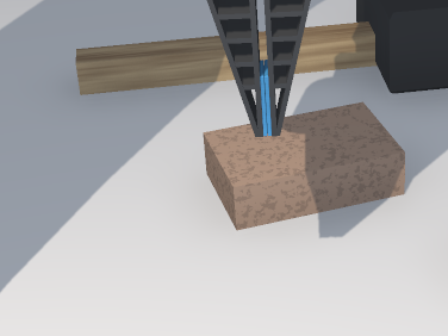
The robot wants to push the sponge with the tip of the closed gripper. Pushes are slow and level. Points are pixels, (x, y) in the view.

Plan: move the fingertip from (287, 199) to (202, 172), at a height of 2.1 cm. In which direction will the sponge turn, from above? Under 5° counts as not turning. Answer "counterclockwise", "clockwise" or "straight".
clockwise
